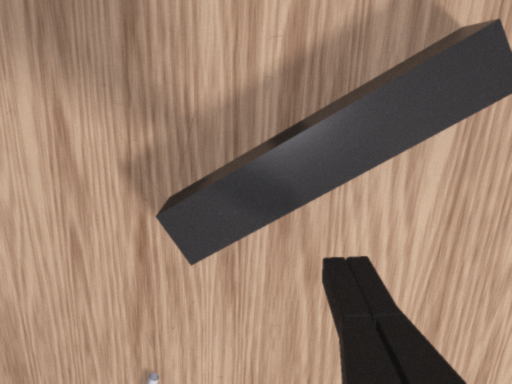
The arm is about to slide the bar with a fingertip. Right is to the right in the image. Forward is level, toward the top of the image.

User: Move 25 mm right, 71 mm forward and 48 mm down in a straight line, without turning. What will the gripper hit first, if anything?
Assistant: The bar
